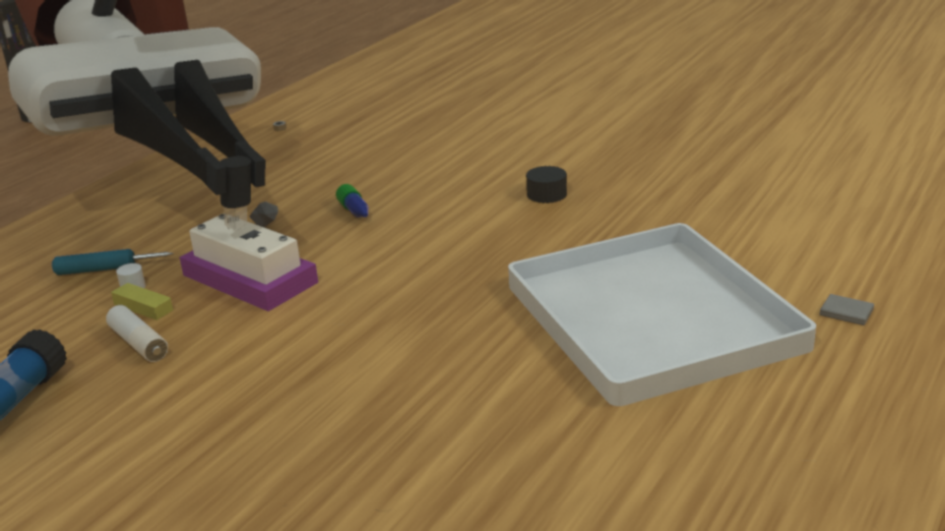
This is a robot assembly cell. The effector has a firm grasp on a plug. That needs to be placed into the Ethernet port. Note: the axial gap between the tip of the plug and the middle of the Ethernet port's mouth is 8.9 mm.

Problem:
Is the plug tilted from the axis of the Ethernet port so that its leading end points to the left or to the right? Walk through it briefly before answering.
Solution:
Leading end at [235, 225]
30 mm back along its center line: [235, 180]
If it were straight, that would be at [227, 179]
The difference has a component of 7.8 px to the right
At about 1.75 px/mm, that's 7.8 / 1.75 = 4.5 mm
Its rear end leans asin(4.5 / 30) = 9° that way, so its leading end points to the left
Final answer: Left
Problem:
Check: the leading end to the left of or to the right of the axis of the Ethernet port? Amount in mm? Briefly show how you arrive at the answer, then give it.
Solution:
Leading end at [235, 225], Ethernet port at [250, 234]
Gap along the axis ≈ 8.9 mm
Pushed straight in, it lands at [238, 238]
Its miss has a component of 12.8 px to the left
Scale that way ≈ 1.7 px/mm
Offset = 12.8 / 1.7 = 7.5 mm
Final answer: Left, 7.5 mm
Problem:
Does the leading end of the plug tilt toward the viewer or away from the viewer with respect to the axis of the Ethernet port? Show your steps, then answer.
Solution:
Leading end at [235, 225]
30 mm back along its center line: [235, 180]
If it were straight, that would be at [227, 179]
The difference has a component of 1.6 px toward the viewer
At about 0.67 px/mm, that's 1.6 / 0.67 = 2.4 mm
Its rear end leans asin(2.4 / 30) = 5° that way, so its leading end points away from the viewer
Final answer: Away
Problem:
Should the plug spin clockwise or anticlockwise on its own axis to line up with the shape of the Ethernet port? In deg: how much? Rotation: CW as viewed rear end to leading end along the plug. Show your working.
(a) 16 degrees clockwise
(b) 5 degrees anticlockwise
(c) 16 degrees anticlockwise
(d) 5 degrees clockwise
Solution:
Across its leading end, its midline runs from [226, 227] to [244, 223]
Matched to the Ethernet port, that would run from [228, 228] to [243, 222]
So it's rolled about 16° clockwise
Final answer: c
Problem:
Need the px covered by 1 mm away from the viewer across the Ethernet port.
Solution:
0.7
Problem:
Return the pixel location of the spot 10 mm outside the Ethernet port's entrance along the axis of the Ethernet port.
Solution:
[247, 219]
